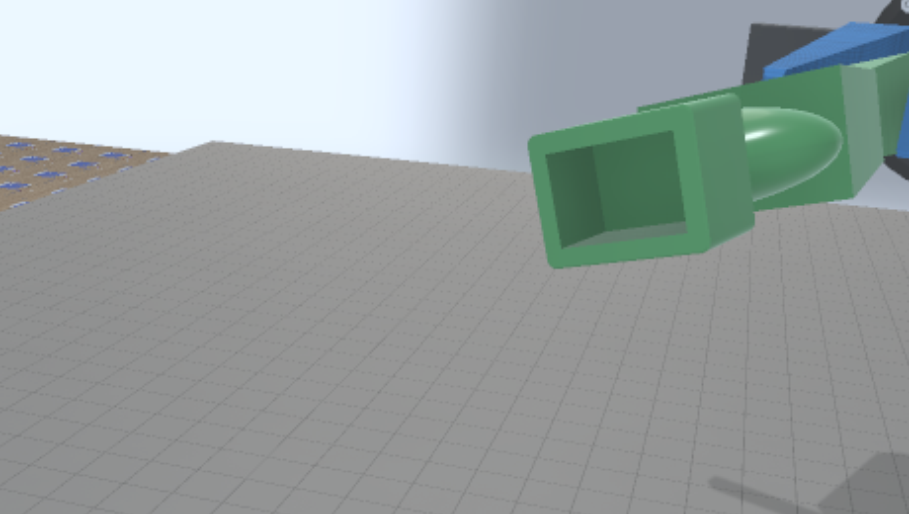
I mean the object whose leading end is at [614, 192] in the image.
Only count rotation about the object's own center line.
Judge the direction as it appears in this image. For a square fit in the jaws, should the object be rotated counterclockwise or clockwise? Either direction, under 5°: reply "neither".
Clockwise

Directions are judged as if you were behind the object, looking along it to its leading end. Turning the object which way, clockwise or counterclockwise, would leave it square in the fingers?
Counterclockwise

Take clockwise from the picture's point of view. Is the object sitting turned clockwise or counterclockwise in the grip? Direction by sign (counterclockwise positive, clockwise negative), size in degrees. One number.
16.9

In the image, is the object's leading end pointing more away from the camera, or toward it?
Toward
